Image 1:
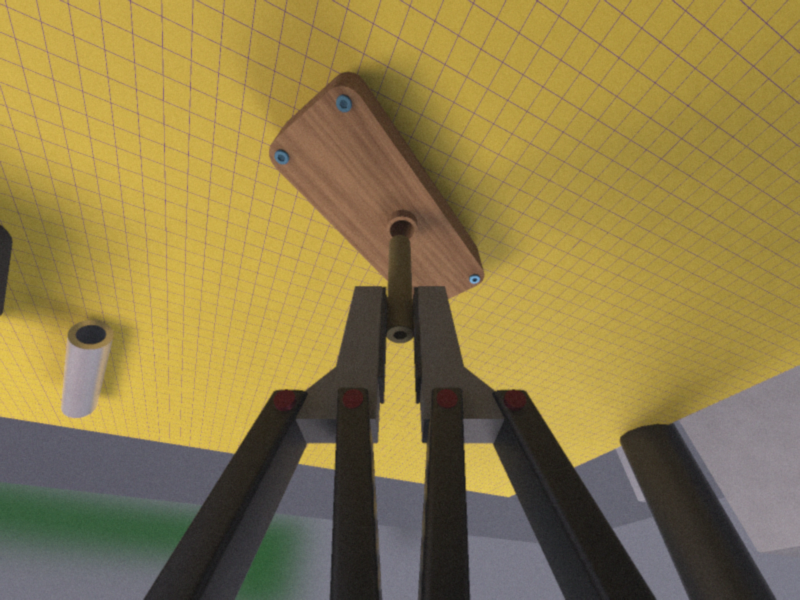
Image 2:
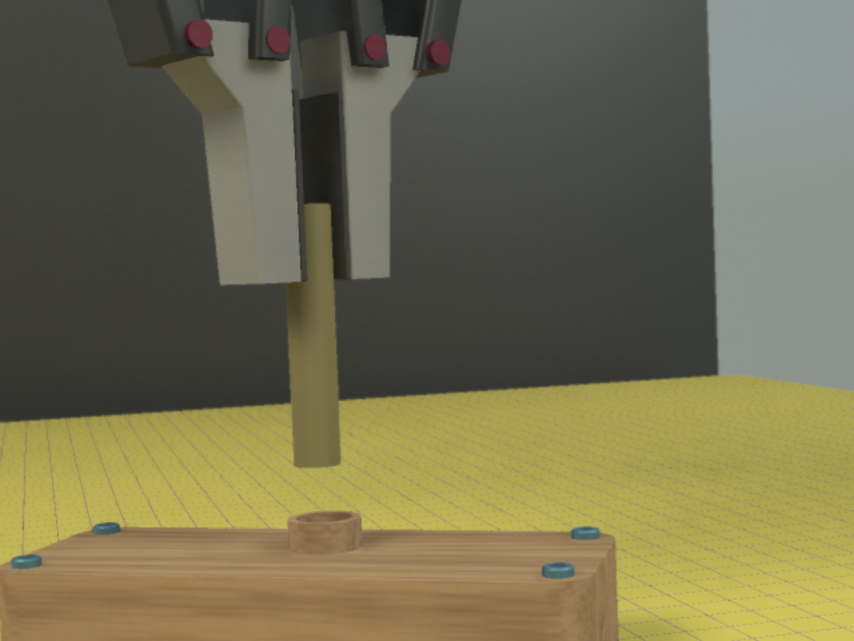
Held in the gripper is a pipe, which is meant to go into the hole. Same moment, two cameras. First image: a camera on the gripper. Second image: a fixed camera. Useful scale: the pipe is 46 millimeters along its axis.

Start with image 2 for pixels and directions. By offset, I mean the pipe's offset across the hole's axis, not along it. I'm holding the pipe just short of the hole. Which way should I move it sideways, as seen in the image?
Right.

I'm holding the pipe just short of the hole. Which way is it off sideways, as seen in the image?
Left.

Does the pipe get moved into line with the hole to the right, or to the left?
right
